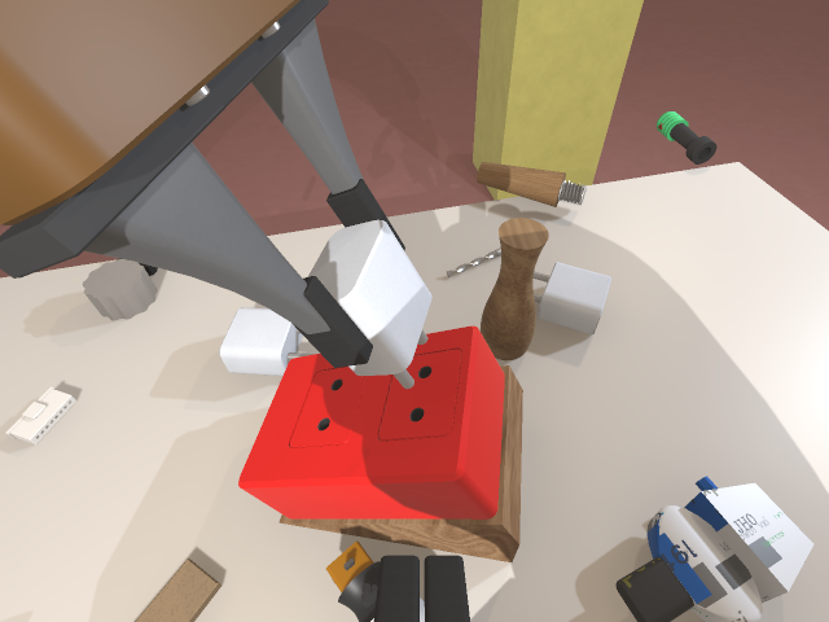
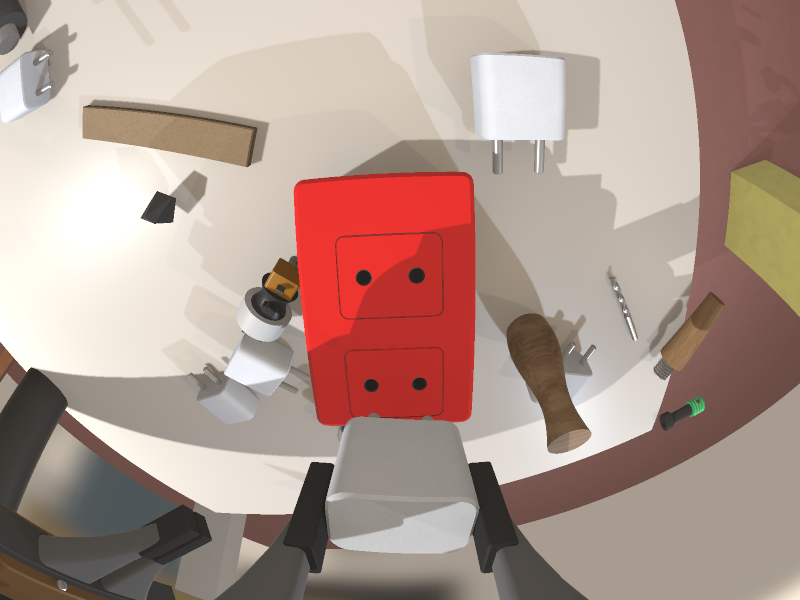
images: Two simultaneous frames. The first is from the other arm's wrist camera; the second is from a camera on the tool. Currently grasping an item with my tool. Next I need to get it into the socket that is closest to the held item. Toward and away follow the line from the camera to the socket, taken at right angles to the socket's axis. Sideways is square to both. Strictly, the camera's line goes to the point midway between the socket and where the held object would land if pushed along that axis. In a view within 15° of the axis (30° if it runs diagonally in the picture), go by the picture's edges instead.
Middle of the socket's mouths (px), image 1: (421, 392)
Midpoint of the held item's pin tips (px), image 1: (416, 361)
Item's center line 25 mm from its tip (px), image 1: (382, 317)
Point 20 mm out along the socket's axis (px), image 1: (396, 362)
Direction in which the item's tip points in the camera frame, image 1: [0.43, 0.66, 0.61]
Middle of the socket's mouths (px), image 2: (395, 384)
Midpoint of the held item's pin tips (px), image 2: (400, 418)
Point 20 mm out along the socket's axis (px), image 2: (394, 411)
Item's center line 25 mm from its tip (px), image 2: (400, 463)
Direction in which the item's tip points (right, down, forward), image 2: [0.00, -0.22, 0.98]
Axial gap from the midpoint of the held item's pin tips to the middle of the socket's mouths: 16 mm
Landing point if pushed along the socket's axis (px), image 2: (400, 397)
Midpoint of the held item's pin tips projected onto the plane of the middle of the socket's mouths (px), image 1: (435, 386)

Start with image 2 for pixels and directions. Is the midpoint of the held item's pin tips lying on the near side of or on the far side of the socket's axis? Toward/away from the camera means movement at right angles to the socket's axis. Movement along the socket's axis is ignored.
Far side

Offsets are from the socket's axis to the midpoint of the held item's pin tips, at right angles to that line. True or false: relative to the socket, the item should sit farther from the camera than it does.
False

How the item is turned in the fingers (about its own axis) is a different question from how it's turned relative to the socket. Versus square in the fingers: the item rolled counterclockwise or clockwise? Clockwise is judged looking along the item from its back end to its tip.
Clockwise

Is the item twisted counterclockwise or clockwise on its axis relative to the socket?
Clockwise

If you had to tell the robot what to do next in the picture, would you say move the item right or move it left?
I'd say move it left.

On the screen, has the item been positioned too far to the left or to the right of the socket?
It has been positioned too far to the right.
